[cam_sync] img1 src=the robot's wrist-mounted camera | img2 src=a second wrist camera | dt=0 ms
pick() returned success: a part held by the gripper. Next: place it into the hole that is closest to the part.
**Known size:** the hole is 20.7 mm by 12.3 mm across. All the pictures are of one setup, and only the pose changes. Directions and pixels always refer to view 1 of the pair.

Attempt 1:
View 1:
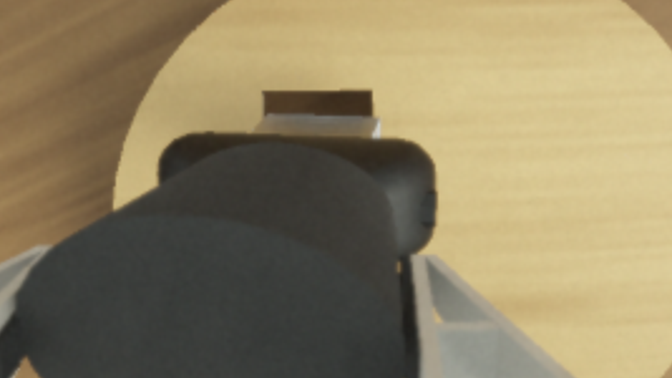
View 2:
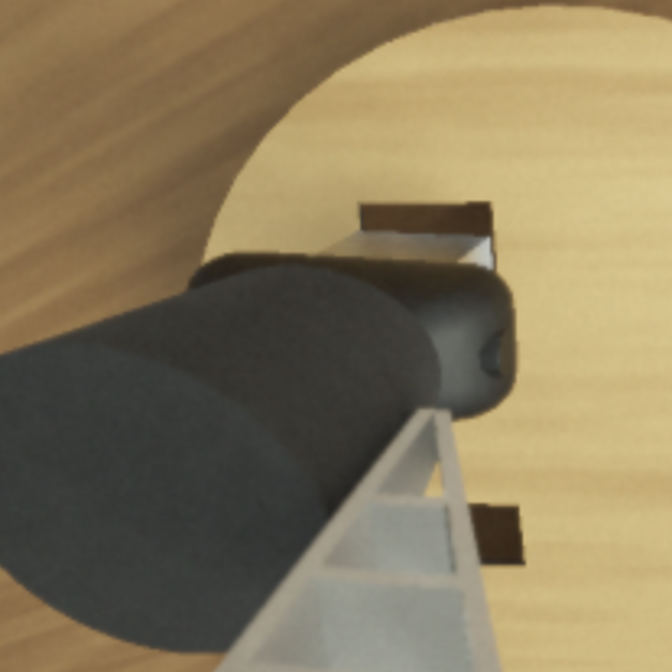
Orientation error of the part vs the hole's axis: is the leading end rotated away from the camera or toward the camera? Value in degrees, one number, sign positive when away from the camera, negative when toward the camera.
3

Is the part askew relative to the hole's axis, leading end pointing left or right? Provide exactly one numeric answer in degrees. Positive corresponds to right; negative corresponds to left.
7

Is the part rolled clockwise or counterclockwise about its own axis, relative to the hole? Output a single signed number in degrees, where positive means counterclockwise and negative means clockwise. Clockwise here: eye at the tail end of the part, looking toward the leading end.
-1

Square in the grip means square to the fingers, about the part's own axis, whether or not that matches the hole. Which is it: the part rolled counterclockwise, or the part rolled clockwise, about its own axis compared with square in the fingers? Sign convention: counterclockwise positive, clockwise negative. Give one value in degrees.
0
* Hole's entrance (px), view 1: [318, 121]

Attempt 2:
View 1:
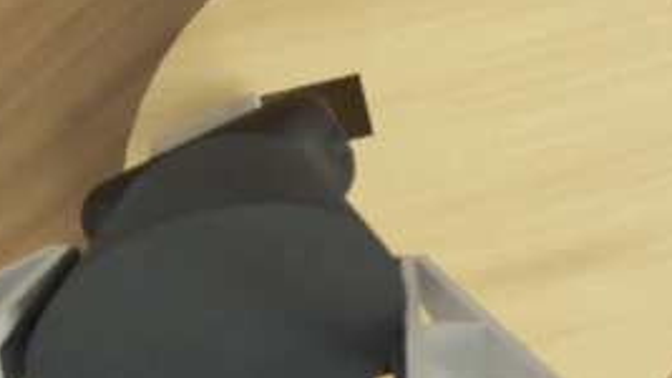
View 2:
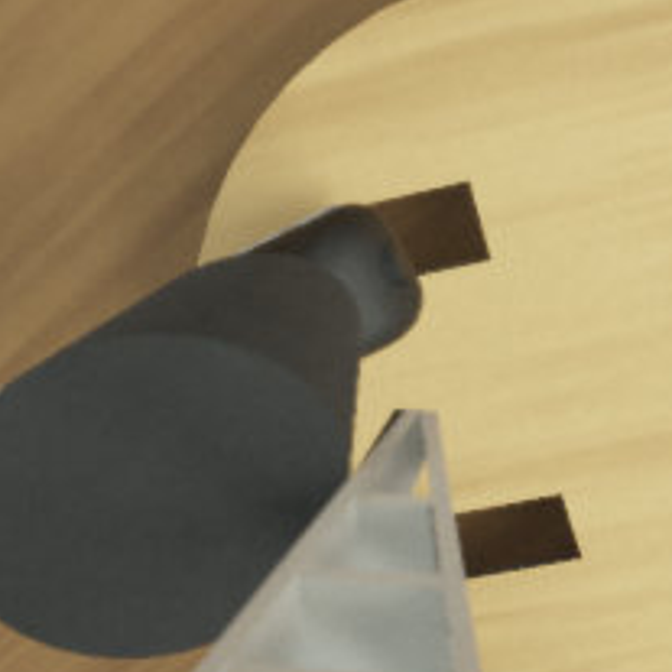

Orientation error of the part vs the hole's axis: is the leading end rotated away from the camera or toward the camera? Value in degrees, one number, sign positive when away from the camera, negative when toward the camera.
2

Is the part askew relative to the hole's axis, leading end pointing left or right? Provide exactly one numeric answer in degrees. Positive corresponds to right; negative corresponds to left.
-5

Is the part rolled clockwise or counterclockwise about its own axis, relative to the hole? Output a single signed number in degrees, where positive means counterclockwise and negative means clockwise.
12

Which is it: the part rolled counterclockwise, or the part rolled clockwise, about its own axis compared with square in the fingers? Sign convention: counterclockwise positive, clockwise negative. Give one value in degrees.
25
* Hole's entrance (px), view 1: [312, 117]

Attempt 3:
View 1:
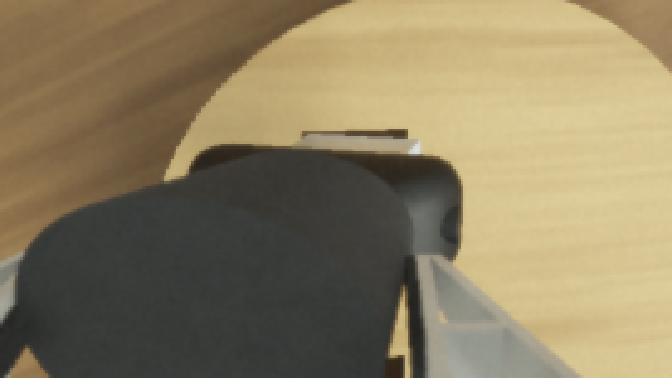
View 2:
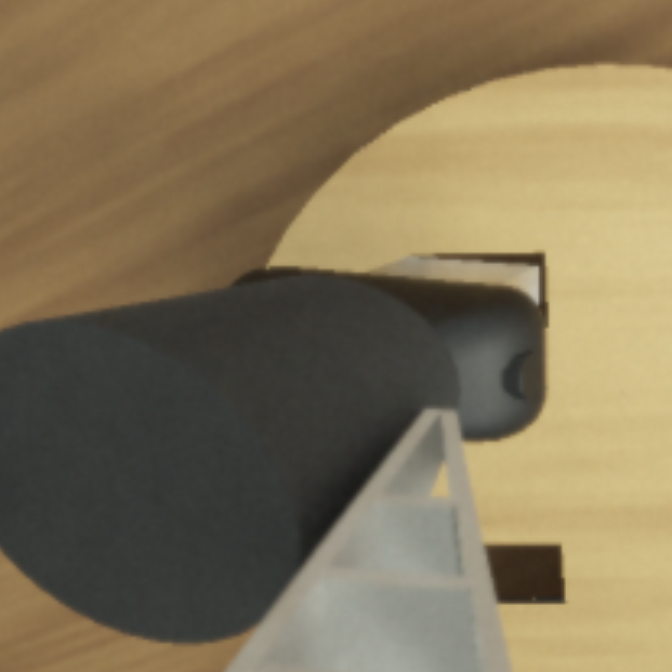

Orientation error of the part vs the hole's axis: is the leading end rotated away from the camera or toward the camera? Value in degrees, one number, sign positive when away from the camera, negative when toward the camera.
11

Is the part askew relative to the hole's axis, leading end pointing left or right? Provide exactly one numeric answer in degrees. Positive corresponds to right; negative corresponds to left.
17

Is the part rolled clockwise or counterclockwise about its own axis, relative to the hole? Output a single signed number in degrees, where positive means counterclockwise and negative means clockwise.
0

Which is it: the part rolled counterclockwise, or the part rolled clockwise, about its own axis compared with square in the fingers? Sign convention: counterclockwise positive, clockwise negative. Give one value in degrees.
0
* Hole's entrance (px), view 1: [354, 160]

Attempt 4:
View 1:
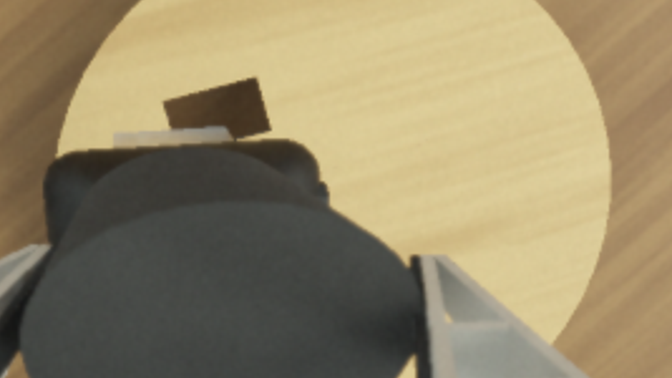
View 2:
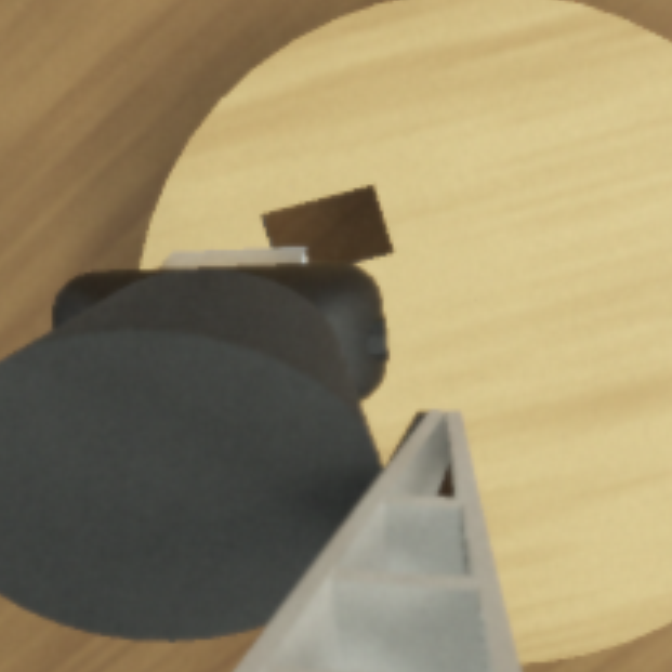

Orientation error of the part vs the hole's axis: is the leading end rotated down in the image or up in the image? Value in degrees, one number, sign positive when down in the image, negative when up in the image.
3

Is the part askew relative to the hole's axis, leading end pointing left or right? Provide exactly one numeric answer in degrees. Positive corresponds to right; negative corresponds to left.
-8

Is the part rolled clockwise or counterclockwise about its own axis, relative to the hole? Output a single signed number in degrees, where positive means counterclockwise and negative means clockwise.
-13

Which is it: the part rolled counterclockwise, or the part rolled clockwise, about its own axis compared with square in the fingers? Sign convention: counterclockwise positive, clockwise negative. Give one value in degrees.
1
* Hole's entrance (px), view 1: [217, 116]

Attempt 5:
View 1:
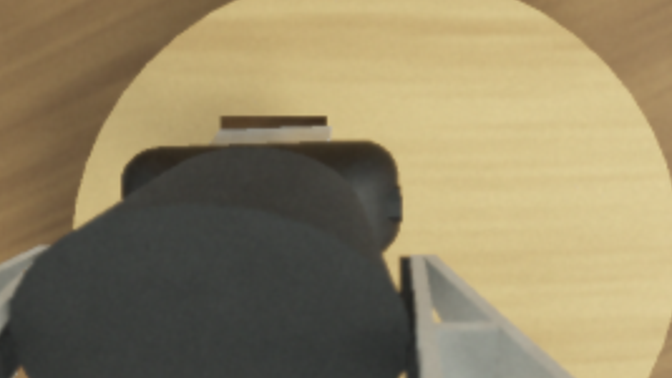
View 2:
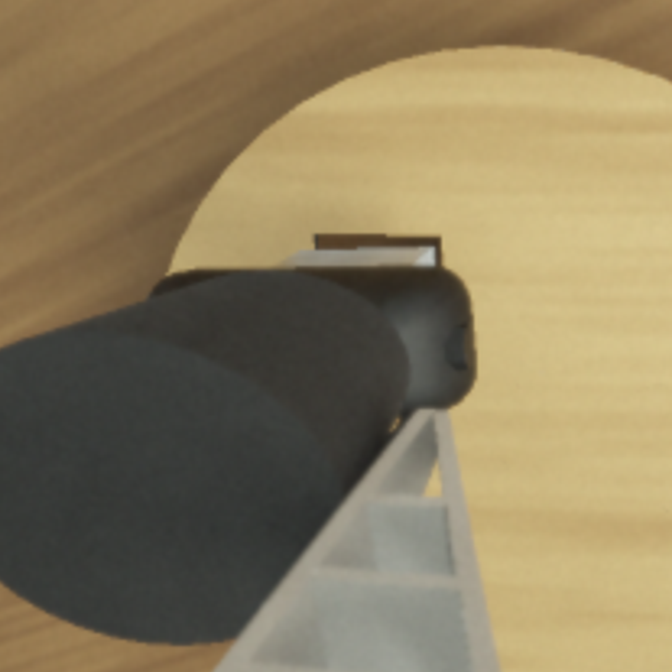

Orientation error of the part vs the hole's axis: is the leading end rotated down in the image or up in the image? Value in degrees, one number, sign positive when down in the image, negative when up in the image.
0

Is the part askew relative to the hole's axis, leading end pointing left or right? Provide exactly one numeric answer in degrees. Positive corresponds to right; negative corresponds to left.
0

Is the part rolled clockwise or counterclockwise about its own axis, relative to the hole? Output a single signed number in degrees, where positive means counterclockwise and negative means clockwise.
3

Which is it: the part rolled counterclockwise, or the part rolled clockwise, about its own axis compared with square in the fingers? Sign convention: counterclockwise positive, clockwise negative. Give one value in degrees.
3
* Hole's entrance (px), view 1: [273, 147]
